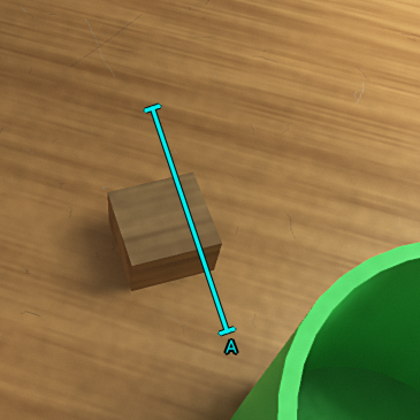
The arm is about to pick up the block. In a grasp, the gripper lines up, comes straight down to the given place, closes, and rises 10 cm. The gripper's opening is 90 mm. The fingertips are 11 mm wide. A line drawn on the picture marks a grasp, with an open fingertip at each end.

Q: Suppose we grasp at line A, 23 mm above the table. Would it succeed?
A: No
